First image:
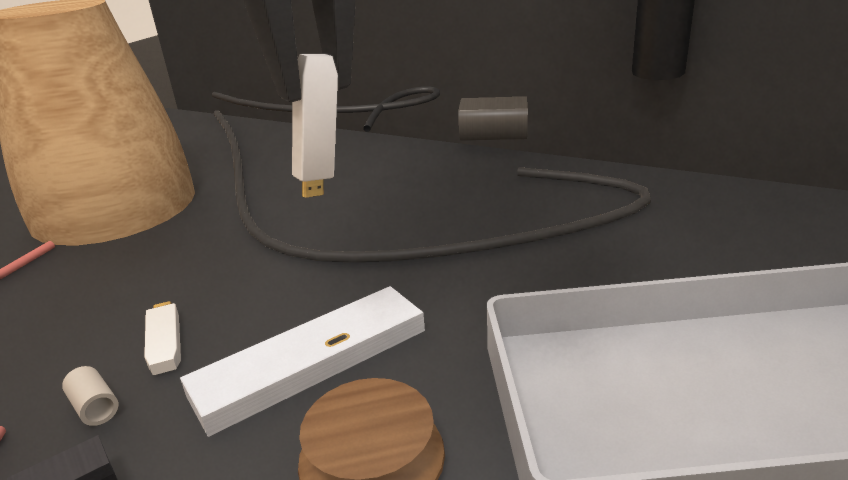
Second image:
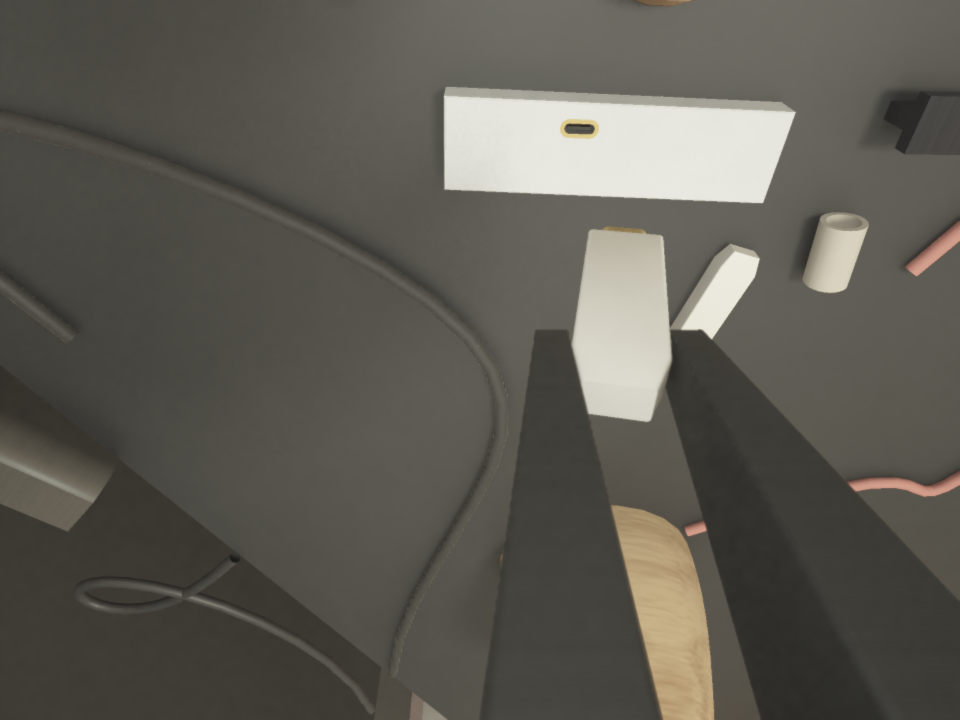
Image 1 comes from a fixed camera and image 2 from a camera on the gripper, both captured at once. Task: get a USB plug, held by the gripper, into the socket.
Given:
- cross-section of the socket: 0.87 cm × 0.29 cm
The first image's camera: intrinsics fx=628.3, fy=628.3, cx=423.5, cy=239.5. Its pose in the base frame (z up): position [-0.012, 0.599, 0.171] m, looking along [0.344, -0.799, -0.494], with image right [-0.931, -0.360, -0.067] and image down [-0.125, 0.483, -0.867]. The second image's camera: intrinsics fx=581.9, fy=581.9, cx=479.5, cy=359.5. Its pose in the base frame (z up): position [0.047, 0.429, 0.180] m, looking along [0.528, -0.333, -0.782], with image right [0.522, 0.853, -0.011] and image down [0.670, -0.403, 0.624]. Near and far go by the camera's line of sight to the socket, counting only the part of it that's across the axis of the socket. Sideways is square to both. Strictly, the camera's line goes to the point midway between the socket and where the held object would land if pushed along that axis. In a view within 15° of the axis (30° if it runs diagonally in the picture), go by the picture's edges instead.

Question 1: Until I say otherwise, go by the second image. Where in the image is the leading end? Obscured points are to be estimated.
(623, 233)
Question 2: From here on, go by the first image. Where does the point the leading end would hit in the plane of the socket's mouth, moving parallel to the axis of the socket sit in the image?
(337, 340)
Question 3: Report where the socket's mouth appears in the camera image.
(337, 339)
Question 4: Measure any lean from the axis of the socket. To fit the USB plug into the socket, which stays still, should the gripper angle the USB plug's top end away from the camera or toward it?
Angle the top end 4.9 degrees toward the camera.
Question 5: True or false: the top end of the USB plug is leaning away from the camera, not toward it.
True
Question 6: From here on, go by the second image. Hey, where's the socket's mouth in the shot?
(579, 128)
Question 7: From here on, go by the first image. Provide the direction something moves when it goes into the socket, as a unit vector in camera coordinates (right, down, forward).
[0.07, 0.87, 0.49]
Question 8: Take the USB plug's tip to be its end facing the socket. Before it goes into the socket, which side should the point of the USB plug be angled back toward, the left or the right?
It should be angled back toward the right.
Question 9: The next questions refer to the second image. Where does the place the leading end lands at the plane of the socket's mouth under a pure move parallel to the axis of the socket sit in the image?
(580, 126)
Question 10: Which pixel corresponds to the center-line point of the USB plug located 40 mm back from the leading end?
(618, 359)
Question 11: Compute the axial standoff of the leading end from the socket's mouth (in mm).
66.1 mm
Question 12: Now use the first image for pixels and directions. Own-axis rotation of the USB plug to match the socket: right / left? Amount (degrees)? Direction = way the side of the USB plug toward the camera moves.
left, 2.8 deg
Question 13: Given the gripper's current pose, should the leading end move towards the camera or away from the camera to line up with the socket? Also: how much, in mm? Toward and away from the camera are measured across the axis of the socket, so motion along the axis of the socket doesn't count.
away, 0.7 mm
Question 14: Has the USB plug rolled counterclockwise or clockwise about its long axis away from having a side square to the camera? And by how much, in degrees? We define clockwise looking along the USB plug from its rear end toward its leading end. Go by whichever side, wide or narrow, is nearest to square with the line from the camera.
counterclockwise, 29.2 deg
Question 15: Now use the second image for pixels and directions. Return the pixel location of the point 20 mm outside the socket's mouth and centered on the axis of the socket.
(589, 153)
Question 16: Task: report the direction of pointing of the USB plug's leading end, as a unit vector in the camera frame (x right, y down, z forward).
[0.21, -0.61, 0.76]
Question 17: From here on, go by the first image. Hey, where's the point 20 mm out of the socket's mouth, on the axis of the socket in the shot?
(330, 299)
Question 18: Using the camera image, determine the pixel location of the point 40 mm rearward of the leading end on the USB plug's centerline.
(315, 82)
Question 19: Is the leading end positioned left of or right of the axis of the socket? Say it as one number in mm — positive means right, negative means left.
-0.1
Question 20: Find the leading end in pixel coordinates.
(312, 195)
